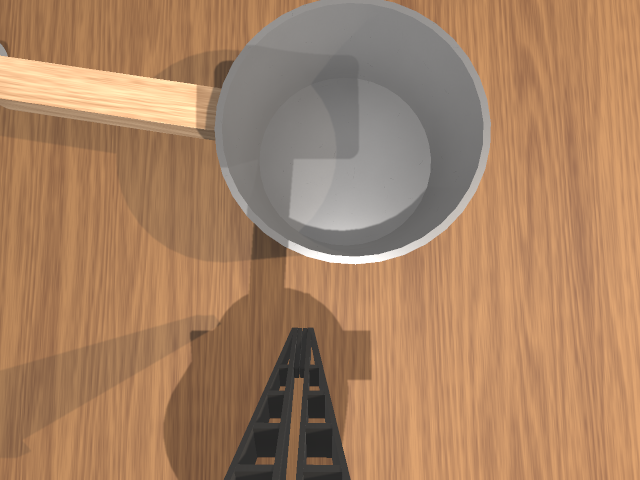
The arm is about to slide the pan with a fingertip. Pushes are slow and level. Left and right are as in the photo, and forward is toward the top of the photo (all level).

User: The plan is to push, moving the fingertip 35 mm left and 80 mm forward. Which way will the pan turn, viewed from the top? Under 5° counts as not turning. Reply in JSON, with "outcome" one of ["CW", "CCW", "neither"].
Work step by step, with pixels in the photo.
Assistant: The push goes from [302, 332] to [234, 172].
In the photo, it goes mostly up.
The center of mass is at [330, 148]. Projected to the push's height, it's at [331, 132].
The push's line passes left of the center of mass.
Pushing up, left of the center of mass, turns it clockwise.
Answer: {"outcome": "CW"}
